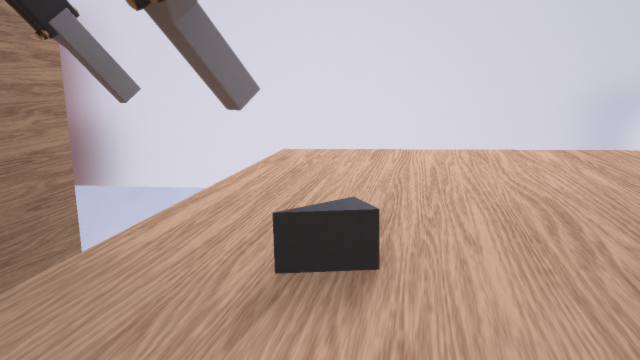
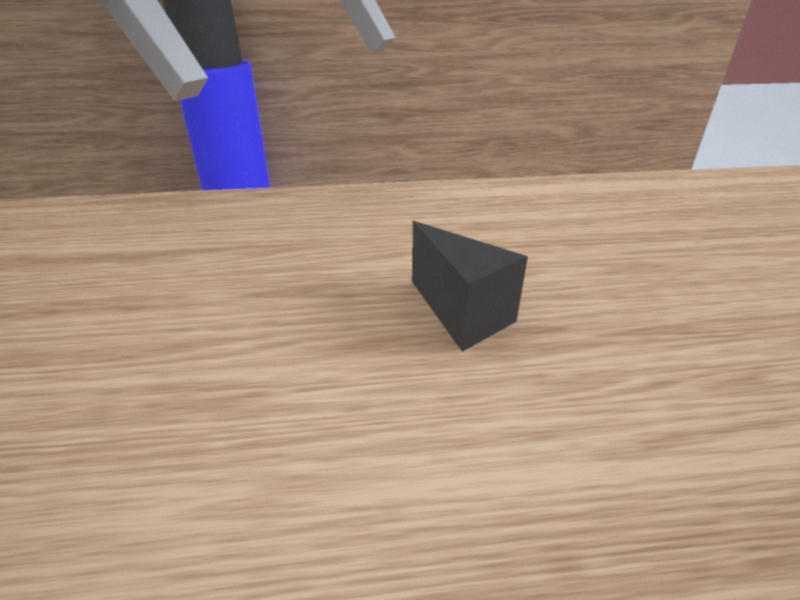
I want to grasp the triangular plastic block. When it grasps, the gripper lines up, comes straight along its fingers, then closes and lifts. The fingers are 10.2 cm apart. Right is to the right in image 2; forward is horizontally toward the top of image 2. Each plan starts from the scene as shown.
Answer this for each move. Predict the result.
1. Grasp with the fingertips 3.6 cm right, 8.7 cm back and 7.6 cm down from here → A finger hits the triangular plastic block on the way in.
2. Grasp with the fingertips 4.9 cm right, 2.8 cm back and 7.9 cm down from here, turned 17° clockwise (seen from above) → It's held firmly, and lifts cleanly.
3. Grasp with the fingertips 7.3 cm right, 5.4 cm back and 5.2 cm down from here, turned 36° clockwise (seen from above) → A finger catches its edge, and pushes it aside.
